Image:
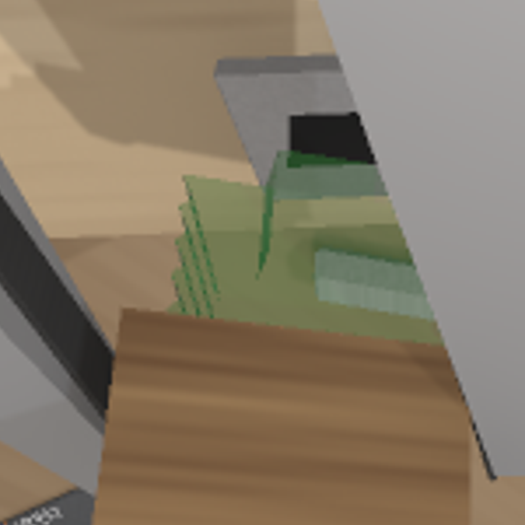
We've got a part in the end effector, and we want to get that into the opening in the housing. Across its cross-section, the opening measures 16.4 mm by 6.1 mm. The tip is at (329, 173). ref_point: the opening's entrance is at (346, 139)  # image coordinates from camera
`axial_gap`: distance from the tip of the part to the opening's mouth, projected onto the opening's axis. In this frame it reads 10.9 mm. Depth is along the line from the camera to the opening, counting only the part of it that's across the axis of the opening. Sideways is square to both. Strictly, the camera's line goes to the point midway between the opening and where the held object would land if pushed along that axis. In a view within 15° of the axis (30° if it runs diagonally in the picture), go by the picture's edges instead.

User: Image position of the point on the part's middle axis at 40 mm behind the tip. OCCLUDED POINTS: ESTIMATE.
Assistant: (309, 479)
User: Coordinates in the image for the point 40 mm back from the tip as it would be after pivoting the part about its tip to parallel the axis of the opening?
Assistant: (285, 443)
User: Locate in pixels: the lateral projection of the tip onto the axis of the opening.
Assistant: (337, 200)
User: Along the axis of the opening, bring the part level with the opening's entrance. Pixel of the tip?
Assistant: (339, 112)
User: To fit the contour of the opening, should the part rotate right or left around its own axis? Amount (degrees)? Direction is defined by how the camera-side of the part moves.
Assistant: Left, 13.9°
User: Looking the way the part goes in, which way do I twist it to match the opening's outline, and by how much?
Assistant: Counterclockwise, 13.9°
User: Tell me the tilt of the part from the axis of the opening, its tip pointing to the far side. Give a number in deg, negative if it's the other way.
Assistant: -6.5
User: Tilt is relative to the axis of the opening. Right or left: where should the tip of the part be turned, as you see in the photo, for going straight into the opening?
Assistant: right
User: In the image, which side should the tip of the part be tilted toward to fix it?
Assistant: Right
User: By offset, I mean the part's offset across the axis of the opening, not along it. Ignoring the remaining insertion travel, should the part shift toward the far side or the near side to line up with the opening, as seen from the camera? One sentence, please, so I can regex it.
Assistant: It should shift toward the far side.
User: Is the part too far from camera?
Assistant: No
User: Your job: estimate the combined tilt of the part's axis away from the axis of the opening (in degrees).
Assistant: 7.5°
